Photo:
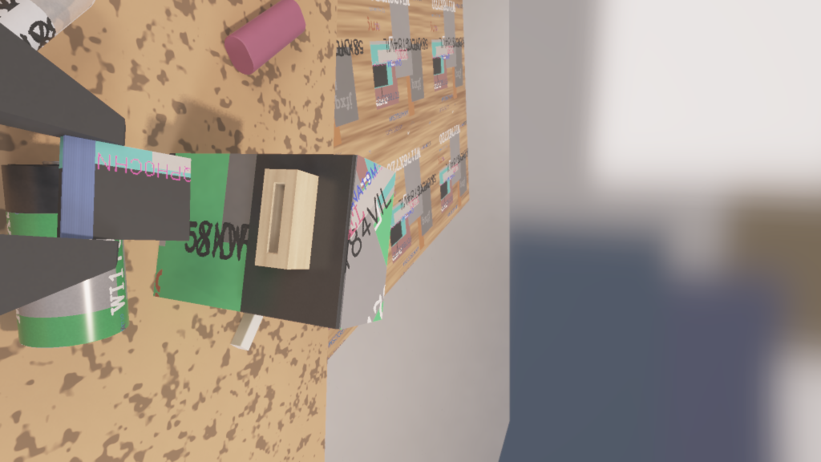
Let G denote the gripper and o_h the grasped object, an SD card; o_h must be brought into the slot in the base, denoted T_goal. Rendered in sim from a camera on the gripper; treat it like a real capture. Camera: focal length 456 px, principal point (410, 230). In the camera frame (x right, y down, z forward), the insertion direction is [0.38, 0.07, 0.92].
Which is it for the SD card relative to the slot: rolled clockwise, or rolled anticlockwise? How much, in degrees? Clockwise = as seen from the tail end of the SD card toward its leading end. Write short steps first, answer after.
Across its leading end, its midline runs from (187, 240) to (189, 159)
Matched to the slot, that would run from (185, 240) to (191, 158)
So it's rolled about 5° anticlockwise
So: 5° anticlockwise
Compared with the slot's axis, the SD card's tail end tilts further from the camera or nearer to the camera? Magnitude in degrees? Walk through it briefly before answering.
If it were straight, the SD card would be seen about 49° from end-on
It's seen about 57° from end-on
Its tail end leans 57 - 49 = 8° further from the camera, so its leading end points nearer to the camera
So: 8° further
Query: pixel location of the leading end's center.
(188, 199)
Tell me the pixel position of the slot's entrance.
(275, 218)
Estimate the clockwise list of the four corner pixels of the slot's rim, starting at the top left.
(274, 183), (284, 183), (276, 253), (267, 252)
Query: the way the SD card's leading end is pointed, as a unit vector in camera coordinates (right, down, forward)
[0.51, 0.04, 0.86]
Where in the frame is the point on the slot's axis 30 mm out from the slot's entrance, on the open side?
(213, 208)
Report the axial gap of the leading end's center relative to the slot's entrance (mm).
40.8
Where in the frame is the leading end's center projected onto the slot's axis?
(185, 204)
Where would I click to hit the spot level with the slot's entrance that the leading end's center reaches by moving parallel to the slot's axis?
(278, 214)
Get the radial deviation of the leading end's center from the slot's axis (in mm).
1.7
